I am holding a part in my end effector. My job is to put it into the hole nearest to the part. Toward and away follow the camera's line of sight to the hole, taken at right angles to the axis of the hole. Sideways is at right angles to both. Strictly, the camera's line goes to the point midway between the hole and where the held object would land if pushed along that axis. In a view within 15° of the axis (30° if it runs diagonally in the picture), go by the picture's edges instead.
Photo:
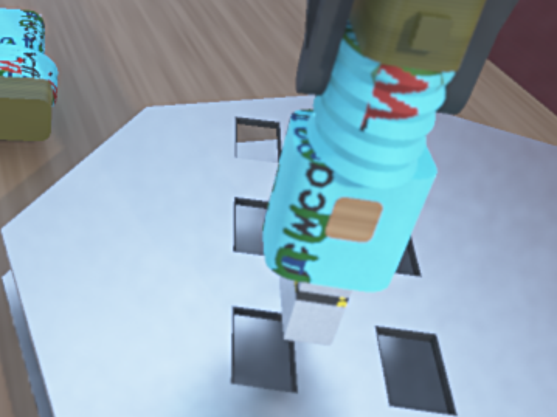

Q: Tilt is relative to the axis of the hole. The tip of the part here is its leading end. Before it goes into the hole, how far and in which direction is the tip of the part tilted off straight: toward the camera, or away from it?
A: 5.1° toward the camera
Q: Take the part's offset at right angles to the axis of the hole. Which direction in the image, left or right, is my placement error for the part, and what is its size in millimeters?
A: Right, 6.2 mm
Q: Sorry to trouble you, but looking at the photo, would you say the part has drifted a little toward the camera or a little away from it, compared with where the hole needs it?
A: away
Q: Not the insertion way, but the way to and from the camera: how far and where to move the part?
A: 3.2 mm closer to the camera
